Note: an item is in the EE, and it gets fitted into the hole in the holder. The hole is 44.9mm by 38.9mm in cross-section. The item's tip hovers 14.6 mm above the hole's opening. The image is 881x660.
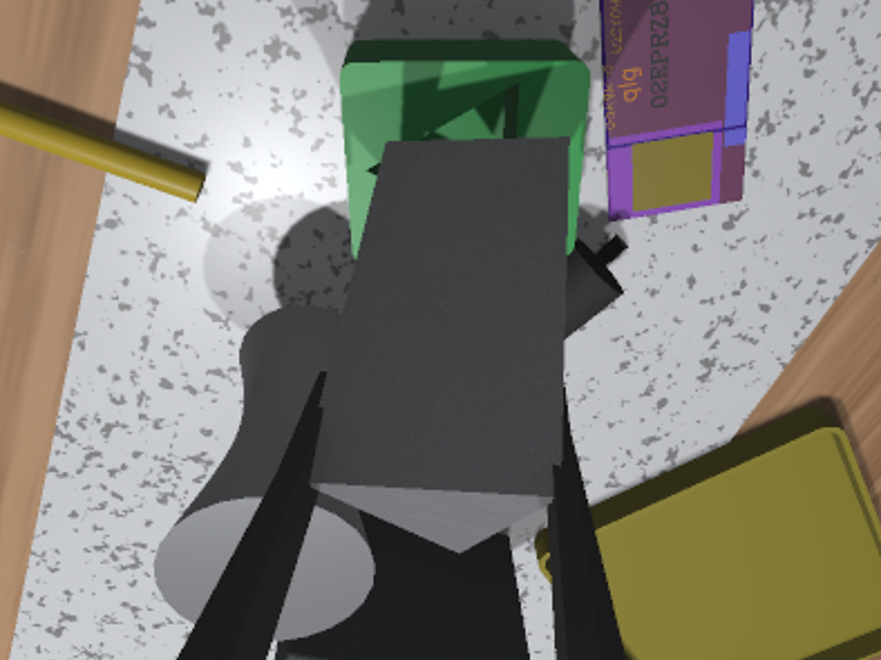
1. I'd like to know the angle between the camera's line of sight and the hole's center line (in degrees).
21
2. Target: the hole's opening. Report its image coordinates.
(466, 168)
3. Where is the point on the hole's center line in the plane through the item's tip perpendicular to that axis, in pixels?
(471, 190)
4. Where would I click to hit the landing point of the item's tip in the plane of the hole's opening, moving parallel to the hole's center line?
(476, 156)
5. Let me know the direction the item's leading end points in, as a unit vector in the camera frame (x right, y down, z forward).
[0.10, -0.79, 0.60]
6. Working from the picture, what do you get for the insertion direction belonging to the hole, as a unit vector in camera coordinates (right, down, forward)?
[-0.09, -0.47, 0.88]
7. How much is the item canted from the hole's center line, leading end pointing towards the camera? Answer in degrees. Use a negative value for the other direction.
22
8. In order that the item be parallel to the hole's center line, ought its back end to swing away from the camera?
No
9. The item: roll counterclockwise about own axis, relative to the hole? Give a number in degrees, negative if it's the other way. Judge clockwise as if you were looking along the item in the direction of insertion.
-22
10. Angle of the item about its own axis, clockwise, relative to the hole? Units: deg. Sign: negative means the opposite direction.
22
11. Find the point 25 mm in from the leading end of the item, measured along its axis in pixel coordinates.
(471, 259)
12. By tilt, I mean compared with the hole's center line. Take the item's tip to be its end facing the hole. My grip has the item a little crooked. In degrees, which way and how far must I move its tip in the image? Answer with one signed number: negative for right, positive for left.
16°
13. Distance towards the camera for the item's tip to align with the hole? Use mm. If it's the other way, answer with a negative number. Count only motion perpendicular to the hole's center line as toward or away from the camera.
-2.6
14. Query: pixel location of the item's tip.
(482, 176)
